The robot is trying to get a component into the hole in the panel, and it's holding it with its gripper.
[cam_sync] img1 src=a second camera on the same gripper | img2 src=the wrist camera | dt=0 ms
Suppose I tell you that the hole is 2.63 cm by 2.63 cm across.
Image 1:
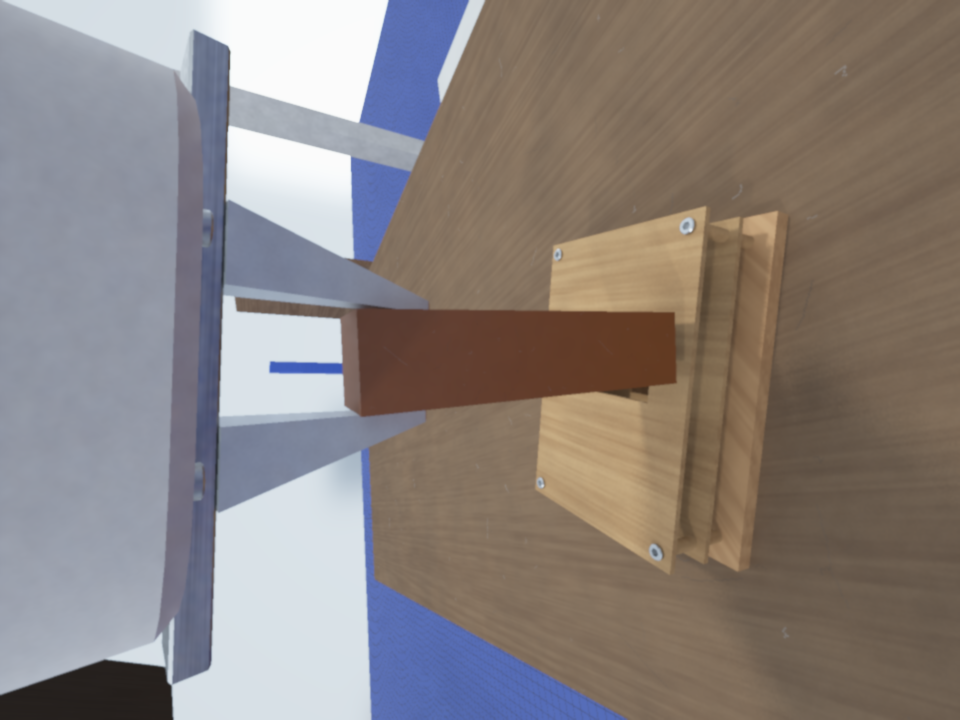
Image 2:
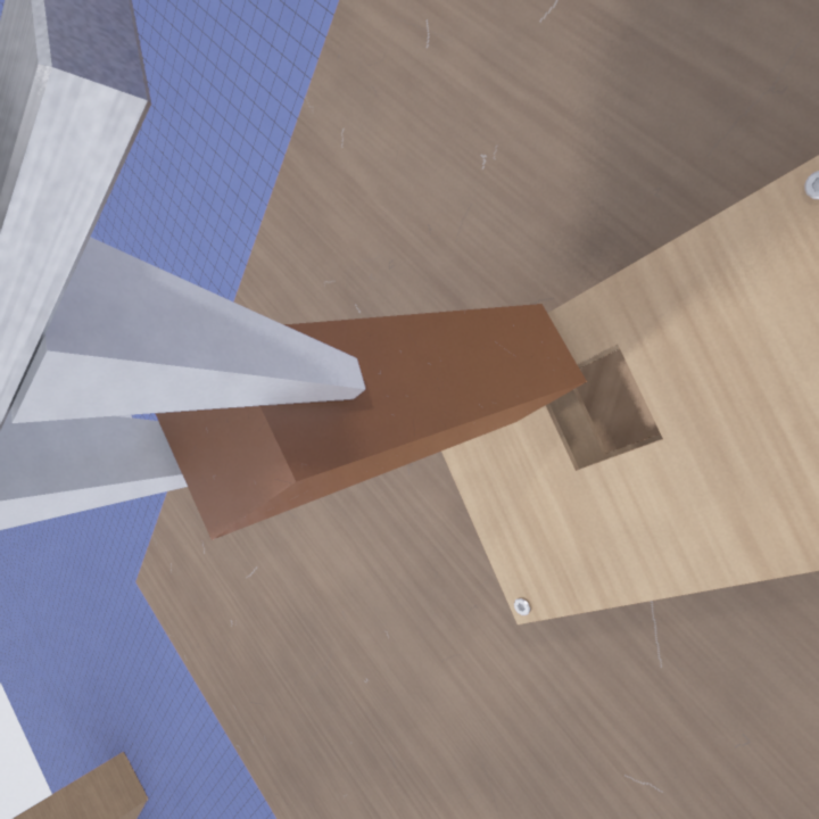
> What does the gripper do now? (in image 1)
Swing the component's tail end 4 degrees up in the image, pivoting on its tip. Twist it 5 degrees clockwise, as seen from its tail end. Move the component 6 mm down in the image and 18 mm away from the camera. Then slide it straight in.
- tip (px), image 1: (646, 348)
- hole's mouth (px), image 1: (623, 364)
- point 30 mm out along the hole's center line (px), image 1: (563, 362)
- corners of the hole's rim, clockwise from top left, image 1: (602, 330), (653, 332), (647, 403), (597, 392)
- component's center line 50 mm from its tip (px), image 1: (526, 354)
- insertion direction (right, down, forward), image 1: [0.89, 0.03, 0.46]
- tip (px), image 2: (528, 364)
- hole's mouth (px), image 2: (595, 410)
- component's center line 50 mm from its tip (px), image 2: (419, 391)
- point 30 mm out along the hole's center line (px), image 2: (539, 435)
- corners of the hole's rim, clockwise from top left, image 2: (535, 384), (617, 343), (663, 439), (575, 471)
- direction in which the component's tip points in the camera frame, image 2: [0.61, -0.17, 0.78]
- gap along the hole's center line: 9 mm
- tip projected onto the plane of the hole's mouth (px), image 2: (545, 360)
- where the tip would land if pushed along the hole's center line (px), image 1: (663, 349)

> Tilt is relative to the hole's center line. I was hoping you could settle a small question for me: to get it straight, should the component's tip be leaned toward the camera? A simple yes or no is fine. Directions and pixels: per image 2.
Yes

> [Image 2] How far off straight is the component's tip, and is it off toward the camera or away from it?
4°, away from the camera
